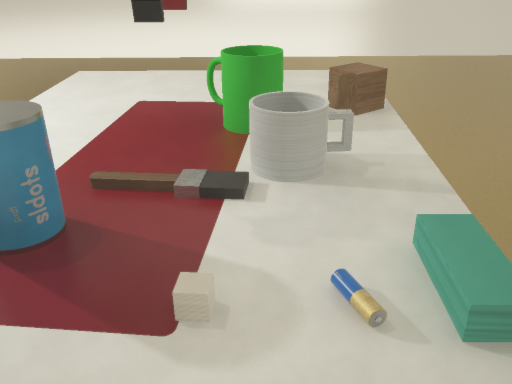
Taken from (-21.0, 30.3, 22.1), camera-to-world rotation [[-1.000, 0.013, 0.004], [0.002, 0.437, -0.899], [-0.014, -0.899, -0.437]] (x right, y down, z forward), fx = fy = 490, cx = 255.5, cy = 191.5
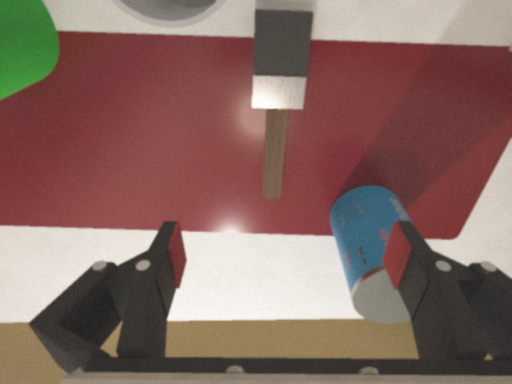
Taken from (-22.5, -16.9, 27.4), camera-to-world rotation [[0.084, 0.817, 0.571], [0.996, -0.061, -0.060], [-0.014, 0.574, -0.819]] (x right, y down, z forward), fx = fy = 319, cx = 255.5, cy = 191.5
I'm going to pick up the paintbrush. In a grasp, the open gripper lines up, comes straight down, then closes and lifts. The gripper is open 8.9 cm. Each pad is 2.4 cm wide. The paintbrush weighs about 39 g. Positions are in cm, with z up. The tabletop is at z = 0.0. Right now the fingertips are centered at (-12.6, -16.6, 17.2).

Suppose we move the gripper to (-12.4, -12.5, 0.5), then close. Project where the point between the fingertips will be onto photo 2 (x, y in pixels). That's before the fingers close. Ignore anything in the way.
(321, 105)

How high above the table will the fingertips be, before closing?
0.5 cm

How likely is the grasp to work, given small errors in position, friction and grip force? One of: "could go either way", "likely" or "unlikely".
unlikely

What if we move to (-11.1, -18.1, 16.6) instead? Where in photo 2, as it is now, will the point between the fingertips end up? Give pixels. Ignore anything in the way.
(255, 257)

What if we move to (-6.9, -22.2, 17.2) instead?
(186, 322)
